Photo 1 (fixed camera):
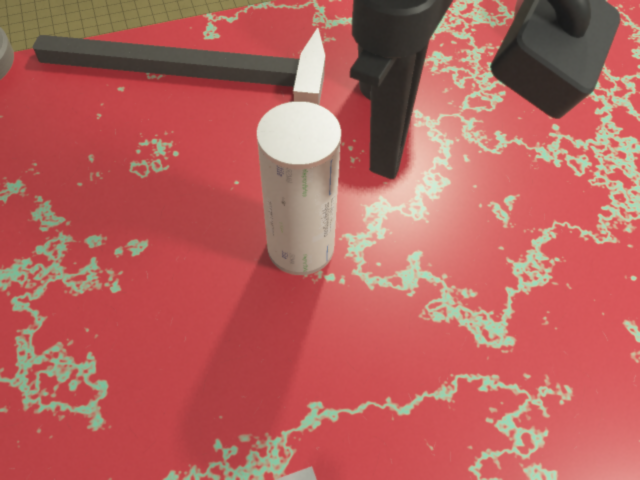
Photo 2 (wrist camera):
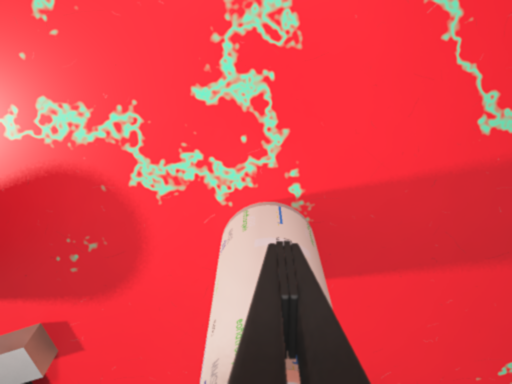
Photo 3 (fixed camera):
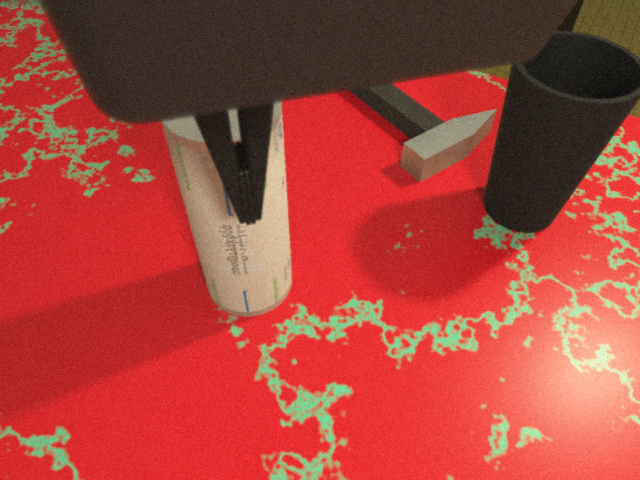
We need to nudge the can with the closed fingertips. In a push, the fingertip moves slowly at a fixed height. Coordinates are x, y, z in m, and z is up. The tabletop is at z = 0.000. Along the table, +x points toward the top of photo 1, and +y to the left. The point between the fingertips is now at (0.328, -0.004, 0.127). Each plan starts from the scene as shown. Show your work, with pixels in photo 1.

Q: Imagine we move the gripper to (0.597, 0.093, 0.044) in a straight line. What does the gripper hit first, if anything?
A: Path of the gripper's tip: (383, 172) to (257, 5)
Height above the table: 0.127 m to 0.044 m
Nothing is in the way.
Answer: Nothing

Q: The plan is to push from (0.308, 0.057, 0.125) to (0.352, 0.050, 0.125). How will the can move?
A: Center of mass: (299, 195)
Path: (283, 200) to (297, 145)
The push is 0.125 m up, and the edge of the base is 0.026 m past the center of mass.
Tipping takes table friction over about 0.2, and most tables have more.
Answer: It starts to tip over.
